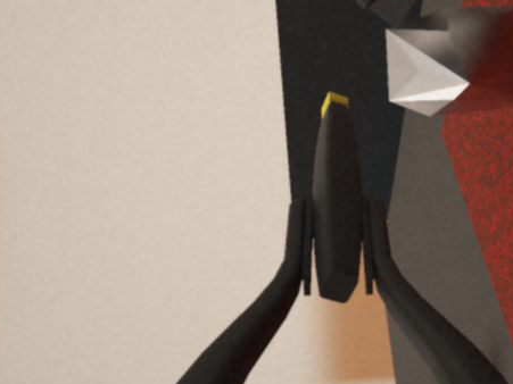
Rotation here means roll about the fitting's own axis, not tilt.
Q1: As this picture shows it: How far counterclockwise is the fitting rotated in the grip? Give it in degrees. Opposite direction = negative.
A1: -22
